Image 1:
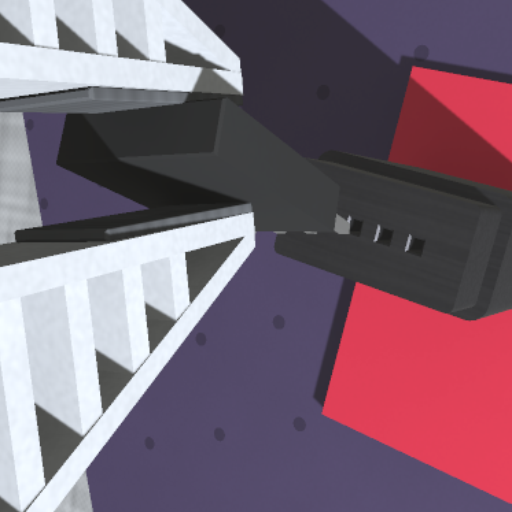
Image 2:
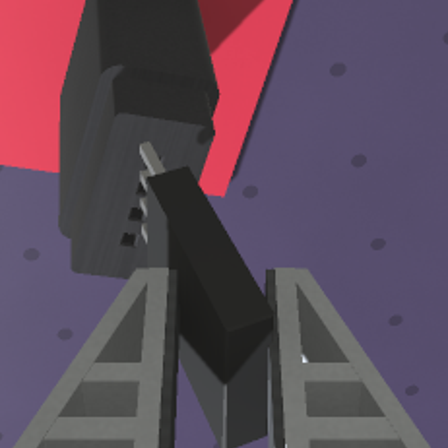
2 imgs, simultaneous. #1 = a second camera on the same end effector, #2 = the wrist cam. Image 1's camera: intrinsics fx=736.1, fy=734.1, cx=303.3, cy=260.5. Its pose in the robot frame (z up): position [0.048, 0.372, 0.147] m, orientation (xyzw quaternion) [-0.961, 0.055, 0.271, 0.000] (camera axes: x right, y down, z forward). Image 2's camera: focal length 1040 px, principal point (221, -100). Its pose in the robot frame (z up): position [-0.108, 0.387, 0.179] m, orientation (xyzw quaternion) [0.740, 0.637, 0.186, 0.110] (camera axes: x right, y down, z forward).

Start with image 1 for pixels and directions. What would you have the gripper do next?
Tilt the held workpiece's back end 16° down in the image and 3° farther from the camera, pivoting on its tip. Turn it 16° clockwise, as seen from its back end. Shift the held workpiece 8.2 mm closer to the camera. Then slide it straight in.
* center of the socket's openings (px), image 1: (368, 230)
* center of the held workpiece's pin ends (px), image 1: (297, 228)
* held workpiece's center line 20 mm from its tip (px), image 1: (221, 183)
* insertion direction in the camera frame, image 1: [0.52, -0.03, 0.85]
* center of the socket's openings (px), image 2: (141, 201)
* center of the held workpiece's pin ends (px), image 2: (145, 187)
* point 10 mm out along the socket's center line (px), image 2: (146, 246)
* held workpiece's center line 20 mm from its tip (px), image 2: (196, 286)
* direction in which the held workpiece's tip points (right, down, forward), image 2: [-0.39, -0.42, 0.82]
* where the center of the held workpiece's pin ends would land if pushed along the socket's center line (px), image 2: (142, 158)
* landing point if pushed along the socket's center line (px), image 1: (320, 228)
